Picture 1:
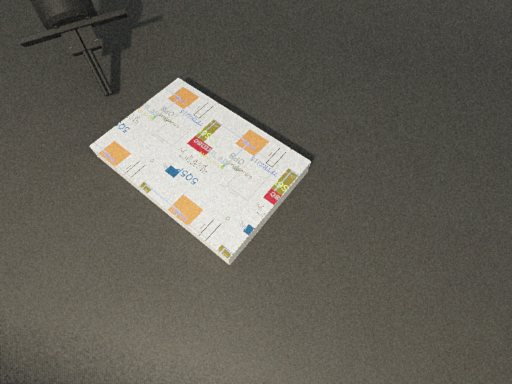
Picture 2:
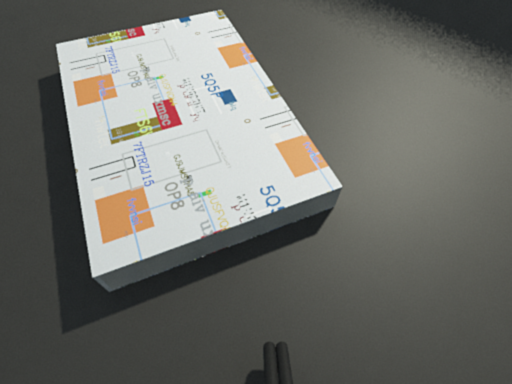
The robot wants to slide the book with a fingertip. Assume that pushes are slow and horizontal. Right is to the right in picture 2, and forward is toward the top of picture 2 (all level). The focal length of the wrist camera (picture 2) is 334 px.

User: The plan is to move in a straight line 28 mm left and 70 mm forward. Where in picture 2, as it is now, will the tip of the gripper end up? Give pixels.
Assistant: [219, 210]

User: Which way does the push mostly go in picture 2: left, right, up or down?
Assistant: up

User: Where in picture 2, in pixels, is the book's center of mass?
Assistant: [179, 116]

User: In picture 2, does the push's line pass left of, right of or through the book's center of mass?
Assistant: Through it

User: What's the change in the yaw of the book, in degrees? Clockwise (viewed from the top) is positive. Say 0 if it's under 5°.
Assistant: 0
